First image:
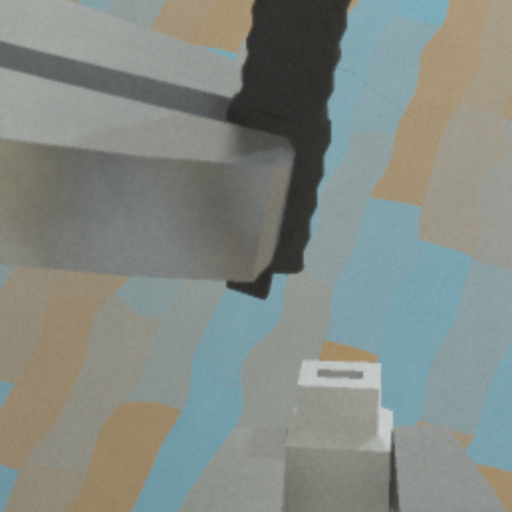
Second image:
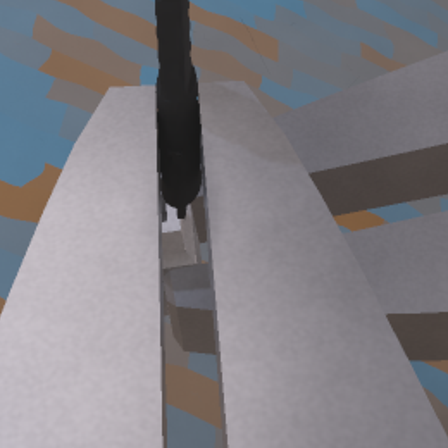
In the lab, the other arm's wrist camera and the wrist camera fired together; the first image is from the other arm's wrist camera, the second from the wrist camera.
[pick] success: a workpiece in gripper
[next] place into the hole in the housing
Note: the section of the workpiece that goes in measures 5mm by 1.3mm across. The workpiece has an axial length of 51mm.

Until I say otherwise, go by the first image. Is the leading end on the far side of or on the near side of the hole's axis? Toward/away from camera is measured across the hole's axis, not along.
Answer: Near side

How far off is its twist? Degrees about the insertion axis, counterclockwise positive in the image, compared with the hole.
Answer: -10

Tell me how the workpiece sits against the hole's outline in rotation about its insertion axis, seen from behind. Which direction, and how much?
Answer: Clockwise, 10 degrees

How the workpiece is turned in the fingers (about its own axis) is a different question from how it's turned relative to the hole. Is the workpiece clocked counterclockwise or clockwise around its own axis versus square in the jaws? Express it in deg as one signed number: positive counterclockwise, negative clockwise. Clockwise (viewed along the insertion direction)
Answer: -8

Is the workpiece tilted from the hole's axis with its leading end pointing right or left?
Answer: Left

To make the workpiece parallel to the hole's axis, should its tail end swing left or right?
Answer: Left

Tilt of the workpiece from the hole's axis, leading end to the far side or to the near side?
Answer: Far side

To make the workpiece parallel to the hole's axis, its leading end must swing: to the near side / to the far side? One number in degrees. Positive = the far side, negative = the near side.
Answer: -8

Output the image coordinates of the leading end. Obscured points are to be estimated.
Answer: [247, 291]

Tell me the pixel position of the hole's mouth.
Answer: [339, 374]

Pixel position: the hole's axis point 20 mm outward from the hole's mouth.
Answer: [339, 225]

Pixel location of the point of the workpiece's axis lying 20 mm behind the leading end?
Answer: [275, 141]

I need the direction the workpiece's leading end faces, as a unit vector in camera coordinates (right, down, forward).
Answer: [-0.19, 0.85, 0.50]

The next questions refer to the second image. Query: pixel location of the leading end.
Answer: [182, 208]

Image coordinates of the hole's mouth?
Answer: [160, 207]

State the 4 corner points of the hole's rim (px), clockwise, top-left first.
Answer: [153, 194], [164, 192], [167, 221], [156, 223]

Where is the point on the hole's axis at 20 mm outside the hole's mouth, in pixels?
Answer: [141, 132]

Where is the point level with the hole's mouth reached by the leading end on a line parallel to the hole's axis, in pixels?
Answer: [194, 257]

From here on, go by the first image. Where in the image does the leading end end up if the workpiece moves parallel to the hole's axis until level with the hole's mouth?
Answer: [251, 390]

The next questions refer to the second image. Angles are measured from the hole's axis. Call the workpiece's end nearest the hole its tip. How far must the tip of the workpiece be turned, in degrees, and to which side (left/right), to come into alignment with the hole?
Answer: 8 degrees, right
